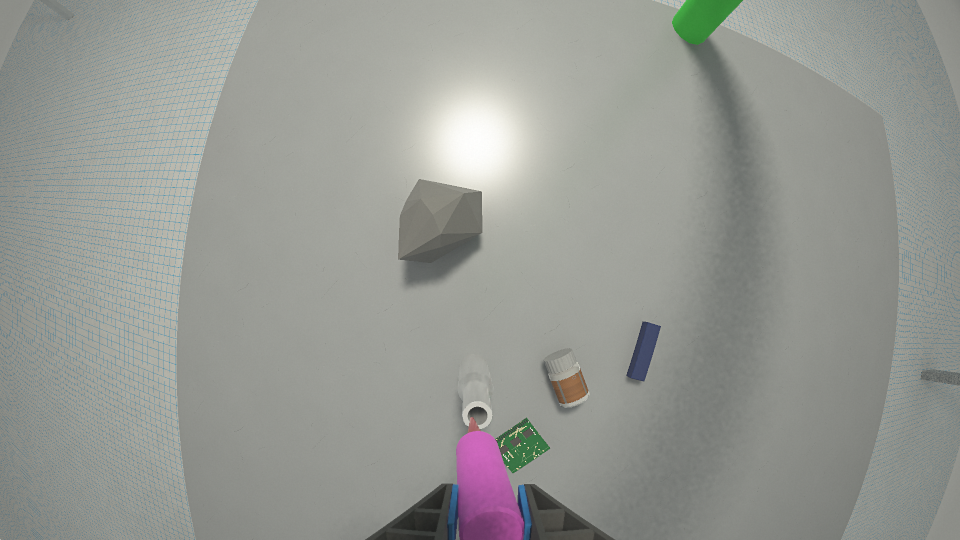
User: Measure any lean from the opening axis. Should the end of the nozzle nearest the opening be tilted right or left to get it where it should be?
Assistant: right
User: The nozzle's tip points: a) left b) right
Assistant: a
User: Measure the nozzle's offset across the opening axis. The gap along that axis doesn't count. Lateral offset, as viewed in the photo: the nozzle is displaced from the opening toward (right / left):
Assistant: Left
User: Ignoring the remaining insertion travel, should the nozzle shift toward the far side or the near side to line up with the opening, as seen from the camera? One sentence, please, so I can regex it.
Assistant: It should shift toward the far side.
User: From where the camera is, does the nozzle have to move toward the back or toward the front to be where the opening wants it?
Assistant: back
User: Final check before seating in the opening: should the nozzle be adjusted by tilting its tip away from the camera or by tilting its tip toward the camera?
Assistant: It should be adjusted by tilting its tip 2° toward the camera.
